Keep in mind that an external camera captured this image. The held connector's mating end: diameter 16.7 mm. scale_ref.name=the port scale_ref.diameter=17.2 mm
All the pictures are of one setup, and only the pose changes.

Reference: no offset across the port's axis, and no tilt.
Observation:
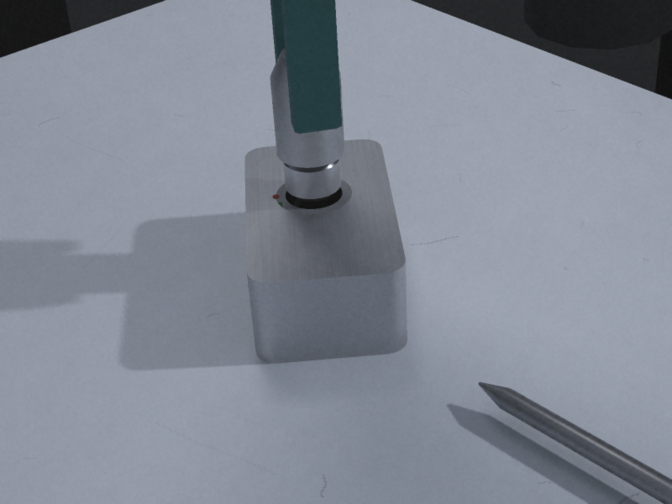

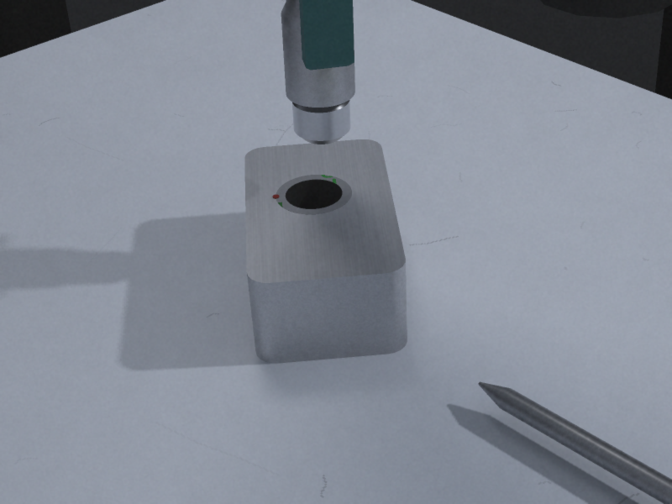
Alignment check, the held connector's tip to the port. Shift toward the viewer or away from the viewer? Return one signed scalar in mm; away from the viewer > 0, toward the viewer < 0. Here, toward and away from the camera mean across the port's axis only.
-2.5
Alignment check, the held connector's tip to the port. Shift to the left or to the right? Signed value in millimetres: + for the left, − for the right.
3.8
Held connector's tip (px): (322, 134)
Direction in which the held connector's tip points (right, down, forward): [0.03, 0.83, 0.55]

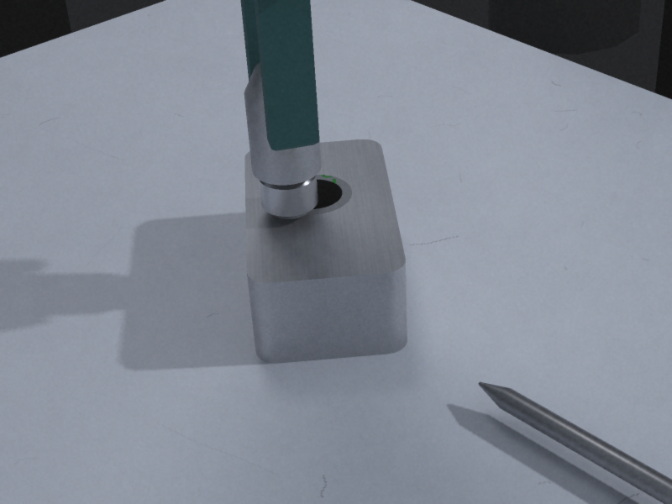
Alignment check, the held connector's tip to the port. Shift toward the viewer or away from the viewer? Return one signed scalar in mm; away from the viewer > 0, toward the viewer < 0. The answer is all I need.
9.1
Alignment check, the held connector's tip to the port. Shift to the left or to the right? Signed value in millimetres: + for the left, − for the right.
-7.3
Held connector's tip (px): (290, 208)
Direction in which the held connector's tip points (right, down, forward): [0.05, 0.83, 0.56]
